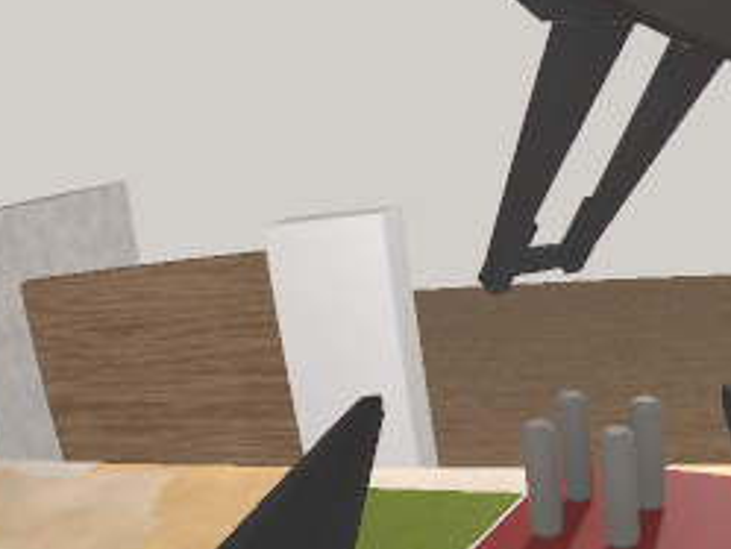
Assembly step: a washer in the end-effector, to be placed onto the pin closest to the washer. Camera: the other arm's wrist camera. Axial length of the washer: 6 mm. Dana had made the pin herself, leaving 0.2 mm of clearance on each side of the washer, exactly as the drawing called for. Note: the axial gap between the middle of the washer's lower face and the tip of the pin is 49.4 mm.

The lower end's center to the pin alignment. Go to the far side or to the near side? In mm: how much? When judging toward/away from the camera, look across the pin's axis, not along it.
Hard to tell from this view: somewhere between 4 mm to the near side and 7 mm to the far side. A closer look or another angle would help.
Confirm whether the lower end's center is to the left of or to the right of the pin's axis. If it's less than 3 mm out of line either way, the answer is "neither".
Right
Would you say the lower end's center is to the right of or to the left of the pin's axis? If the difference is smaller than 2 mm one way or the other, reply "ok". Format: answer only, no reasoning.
Right
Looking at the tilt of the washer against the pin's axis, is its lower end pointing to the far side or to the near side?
Near side
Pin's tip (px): (536, 422)
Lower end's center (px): (535, 268)
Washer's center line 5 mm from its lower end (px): (532, 252)
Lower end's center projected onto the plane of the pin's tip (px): (550, 421)
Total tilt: 6°
